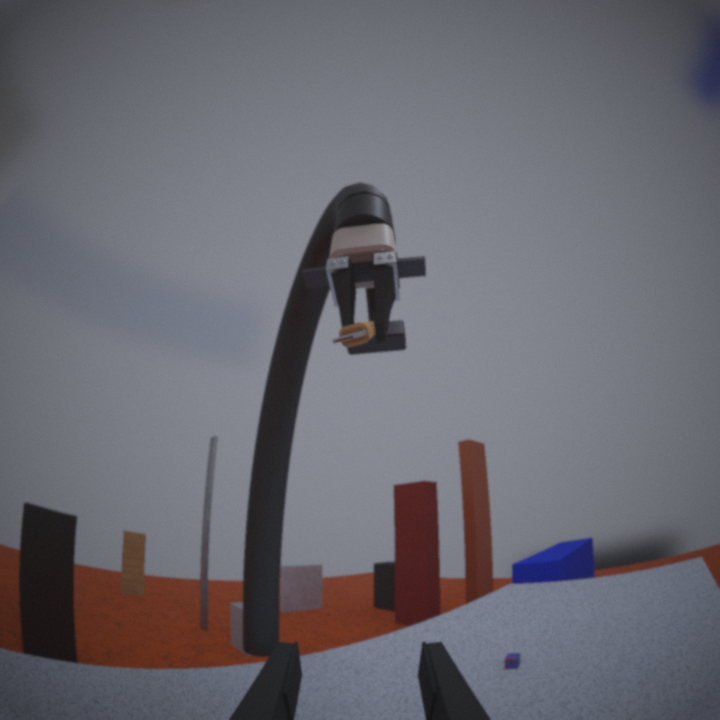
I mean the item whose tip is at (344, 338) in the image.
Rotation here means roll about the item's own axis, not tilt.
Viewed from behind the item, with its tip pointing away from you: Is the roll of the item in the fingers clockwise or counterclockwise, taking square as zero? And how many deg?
10 degrees clockwise
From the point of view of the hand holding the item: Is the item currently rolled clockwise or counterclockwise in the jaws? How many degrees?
10 degrees clockwise
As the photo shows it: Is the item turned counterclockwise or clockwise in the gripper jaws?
Counterclockwise
